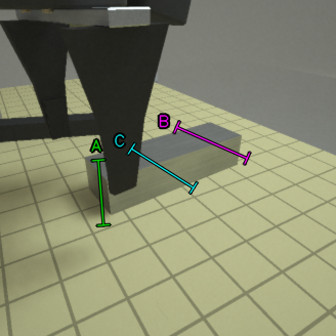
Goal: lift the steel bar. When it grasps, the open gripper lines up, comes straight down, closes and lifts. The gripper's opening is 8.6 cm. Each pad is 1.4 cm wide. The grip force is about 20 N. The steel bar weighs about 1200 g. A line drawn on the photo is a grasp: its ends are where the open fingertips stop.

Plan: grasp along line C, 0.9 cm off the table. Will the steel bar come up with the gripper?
Yes
